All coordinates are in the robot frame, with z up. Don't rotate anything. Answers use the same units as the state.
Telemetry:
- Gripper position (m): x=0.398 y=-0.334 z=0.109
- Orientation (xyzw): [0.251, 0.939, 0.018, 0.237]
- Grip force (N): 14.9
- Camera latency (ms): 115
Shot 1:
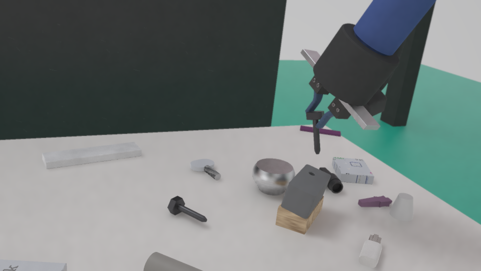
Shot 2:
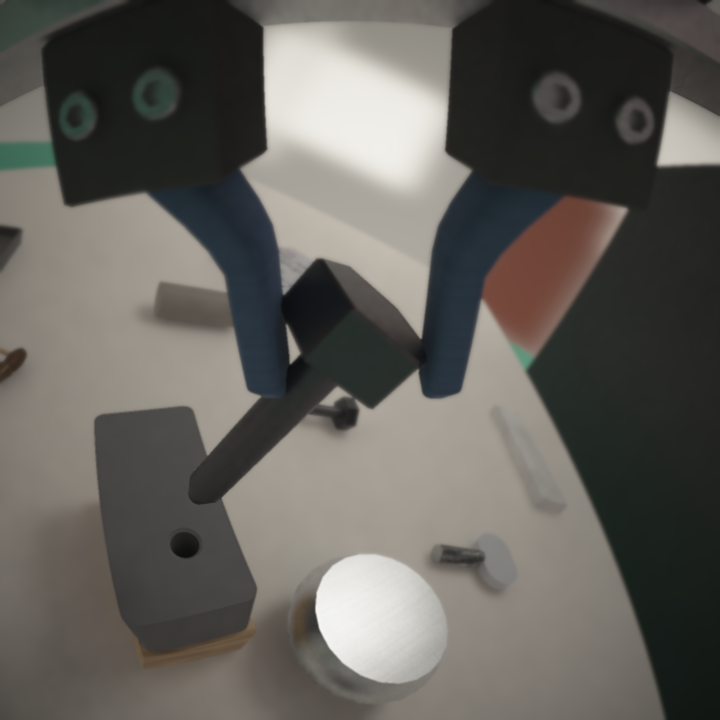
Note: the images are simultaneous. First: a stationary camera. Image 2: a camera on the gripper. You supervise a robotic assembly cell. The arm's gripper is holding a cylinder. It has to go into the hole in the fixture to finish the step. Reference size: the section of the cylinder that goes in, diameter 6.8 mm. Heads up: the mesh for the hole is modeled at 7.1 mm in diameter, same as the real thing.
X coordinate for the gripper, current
0.398 m

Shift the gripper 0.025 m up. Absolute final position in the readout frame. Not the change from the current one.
x=0.398 y=-0.334 z=0.134
